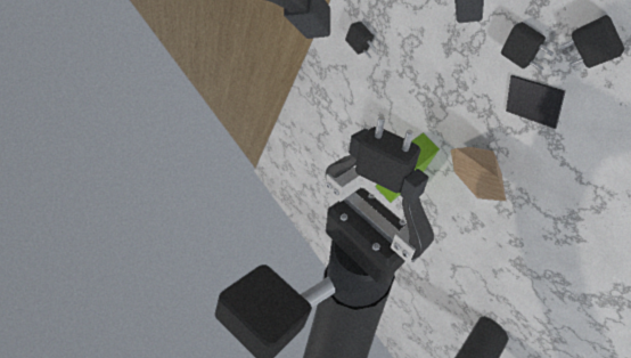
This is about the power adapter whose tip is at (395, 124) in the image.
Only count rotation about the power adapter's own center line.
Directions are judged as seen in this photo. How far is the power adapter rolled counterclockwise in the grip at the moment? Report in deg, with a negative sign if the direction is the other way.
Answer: 15
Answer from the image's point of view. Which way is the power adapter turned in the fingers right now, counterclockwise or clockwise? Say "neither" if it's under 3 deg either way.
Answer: Counterclockwise
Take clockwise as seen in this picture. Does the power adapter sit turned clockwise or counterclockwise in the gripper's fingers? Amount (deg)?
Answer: Counterclockwise, 15 deg
